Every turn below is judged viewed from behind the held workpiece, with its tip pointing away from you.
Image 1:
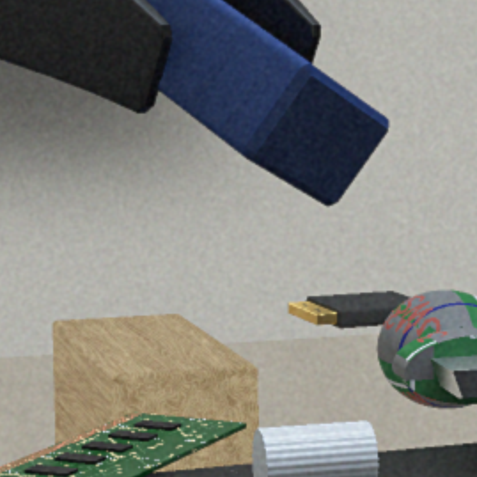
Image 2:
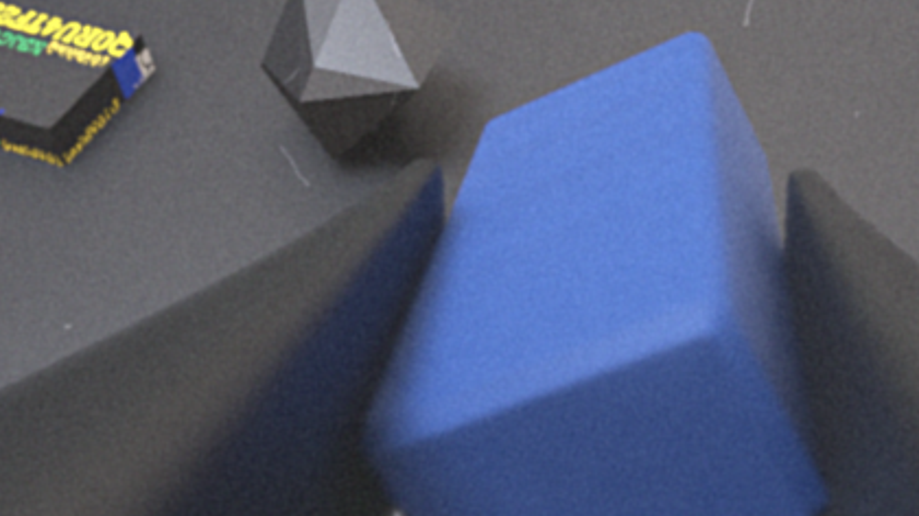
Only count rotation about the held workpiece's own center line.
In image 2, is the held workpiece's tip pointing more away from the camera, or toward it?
away
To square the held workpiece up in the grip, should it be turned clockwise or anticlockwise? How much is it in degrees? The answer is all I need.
clockwise, 26 deg
